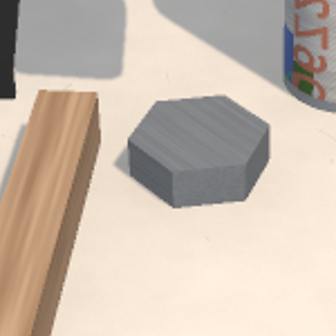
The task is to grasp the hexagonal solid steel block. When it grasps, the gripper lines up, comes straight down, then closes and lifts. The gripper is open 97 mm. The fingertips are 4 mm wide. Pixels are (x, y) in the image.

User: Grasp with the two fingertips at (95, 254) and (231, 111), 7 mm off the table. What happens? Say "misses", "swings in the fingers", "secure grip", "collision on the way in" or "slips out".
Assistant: secure grip
